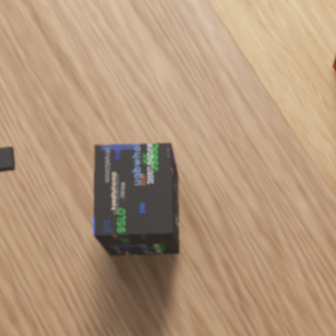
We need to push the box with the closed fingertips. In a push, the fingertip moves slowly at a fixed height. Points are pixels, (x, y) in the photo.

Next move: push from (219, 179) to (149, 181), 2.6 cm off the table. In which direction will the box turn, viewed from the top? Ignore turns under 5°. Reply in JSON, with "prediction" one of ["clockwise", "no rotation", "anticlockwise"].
{"prediction": "anticlockwise"}
